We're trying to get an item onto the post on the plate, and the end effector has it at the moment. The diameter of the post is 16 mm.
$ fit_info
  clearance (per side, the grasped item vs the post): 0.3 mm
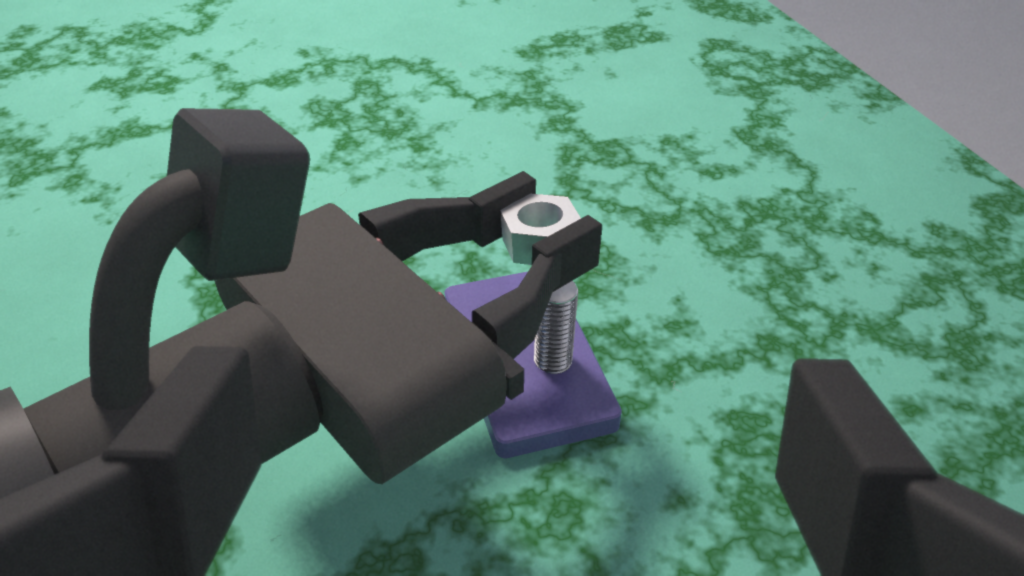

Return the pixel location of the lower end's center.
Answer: [541, 245]
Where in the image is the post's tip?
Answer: [557, 288]
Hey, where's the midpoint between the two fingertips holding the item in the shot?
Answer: [560, 217]
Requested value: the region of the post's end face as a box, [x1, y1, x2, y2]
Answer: [538, 275, 576, 301]
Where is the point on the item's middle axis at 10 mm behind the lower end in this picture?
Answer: [540, 222]
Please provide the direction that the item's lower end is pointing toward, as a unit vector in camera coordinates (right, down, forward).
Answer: [0.06, 0.77, 0.63]
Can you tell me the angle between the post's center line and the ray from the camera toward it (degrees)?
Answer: 48 degrees
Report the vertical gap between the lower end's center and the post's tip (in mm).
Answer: 17.8 mm
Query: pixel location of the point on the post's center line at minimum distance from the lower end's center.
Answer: [560, 252]
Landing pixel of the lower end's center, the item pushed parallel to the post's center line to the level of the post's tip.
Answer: [539, 280]
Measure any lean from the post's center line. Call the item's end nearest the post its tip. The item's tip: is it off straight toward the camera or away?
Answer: Toward, by 4°.
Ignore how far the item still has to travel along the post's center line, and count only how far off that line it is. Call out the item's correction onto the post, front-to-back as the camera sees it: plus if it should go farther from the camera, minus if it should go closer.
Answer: -3.6 mm
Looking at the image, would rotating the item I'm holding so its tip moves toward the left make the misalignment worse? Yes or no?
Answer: No
